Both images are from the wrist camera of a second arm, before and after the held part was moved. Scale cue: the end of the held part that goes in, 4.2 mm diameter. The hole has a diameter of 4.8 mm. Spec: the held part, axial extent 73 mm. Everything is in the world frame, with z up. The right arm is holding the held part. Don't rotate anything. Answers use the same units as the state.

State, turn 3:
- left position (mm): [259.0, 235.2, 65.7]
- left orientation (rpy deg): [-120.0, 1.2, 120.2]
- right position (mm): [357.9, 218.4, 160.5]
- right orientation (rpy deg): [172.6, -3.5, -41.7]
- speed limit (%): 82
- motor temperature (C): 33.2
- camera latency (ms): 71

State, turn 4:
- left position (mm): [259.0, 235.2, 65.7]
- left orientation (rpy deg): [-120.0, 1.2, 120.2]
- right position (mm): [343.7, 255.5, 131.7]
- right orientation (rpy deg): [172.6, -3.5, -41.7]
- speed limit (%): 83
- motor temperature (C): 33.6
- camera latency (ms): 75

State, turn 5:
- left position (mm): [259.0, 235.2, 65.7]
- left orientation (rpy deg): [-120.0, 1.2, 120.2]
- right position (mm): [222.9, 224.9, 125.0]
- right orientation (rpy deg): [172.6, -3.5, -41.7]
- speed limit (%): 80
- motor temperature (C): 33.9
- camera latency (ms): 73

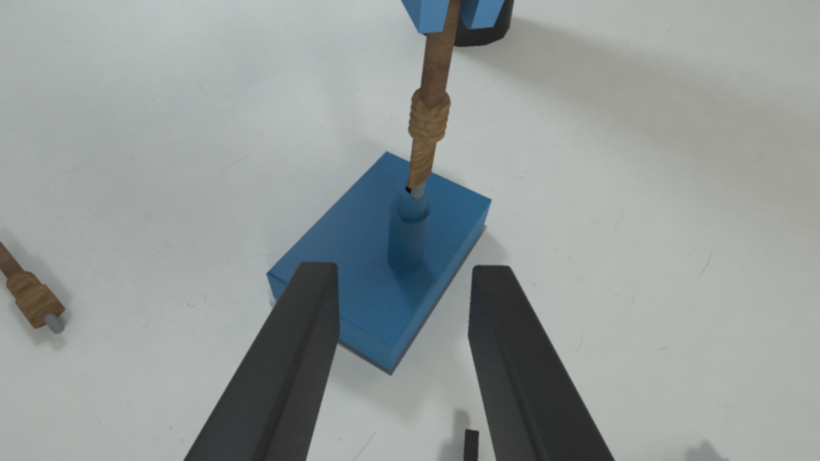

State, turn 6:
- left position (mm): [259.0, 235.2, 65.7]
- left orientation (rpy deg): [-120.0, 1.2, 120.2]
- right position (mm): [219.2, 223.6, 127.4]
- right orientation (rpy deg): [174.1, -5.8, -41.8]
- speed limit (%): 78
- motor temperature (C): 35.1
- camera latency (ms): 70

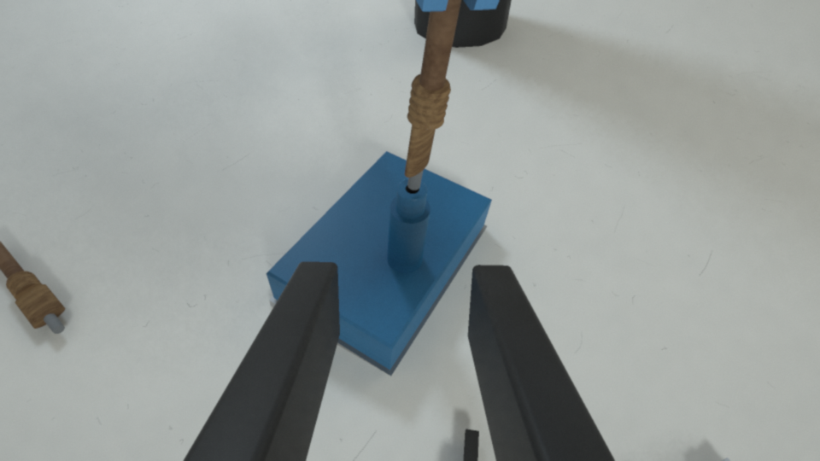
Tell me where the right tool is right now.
[219.2, 223.6, 127.4]
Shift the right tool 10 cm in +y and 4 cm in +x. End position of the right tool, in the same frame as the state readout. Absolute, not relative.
[259.2, 323.6, 127.4]
